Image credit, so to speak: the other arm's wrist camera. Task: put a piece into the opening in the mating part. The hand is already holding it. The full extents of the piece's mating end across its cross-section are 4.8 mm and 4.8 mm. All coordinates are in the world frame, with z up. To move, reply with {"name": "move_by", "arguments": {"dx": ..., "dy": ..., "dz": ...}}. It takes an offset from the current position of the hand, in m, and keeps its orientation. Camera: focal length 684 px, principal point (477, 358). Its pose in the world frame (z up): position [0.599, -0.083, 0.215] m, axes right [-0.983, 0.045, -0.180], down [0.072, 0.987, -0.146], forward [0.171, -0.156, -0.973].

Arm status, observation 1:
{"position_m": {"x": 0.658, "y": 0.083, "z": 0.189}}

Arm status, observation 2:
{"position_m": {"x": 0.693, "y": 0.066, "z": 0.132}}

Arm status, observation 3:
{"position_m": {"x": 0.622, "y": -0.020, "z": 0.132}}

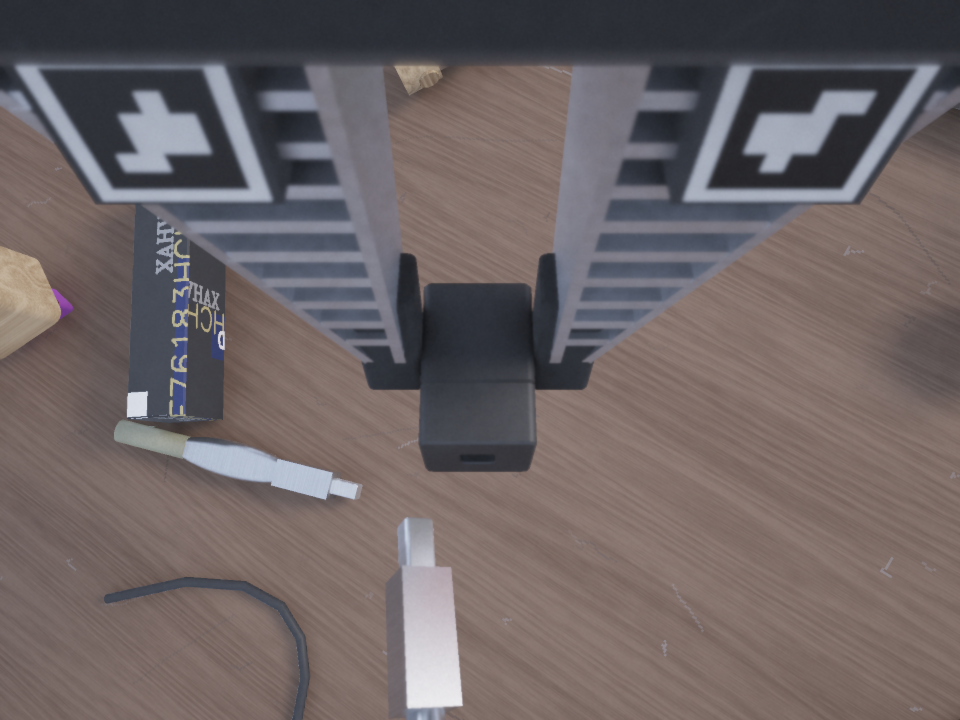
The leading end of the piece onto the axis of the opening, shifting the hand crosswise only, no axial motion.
{"name": "move_by", "arguments": {"dx": -0.011, "dy": -0.001, "dz": 0.005}}

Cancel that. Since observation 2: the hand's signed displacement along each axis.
{"x": -0.071, "y": -0.086, "z": 0.000}
